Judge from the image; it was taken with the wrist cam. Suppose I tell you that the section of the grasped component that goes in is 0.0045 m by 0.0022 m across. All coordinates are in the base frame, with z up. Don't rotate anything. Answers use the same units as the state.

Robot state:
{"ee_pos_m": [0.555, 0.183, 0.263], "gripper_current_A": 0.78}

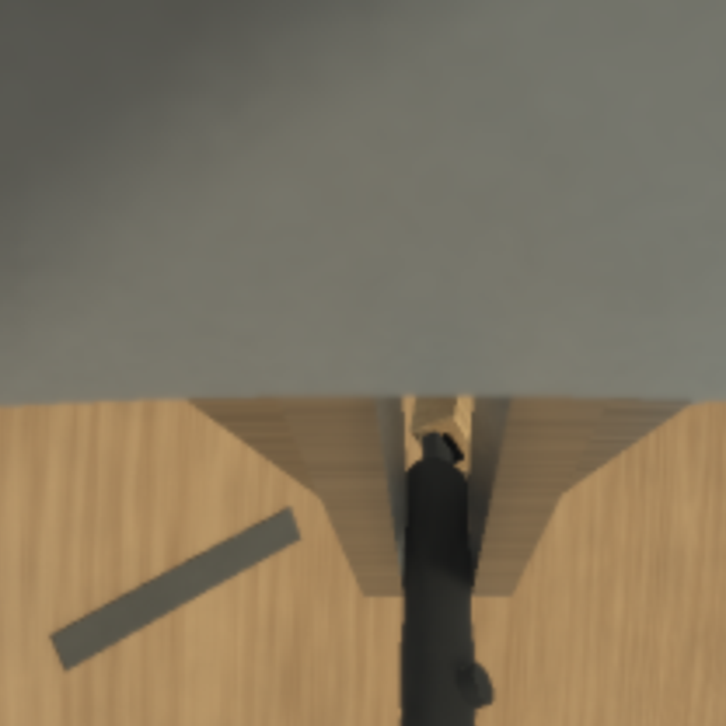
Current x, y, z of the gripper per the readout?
[0.555, 0.183, 0.263]
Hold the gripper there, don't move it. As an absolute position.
[0.555, 0.183, 0.263]
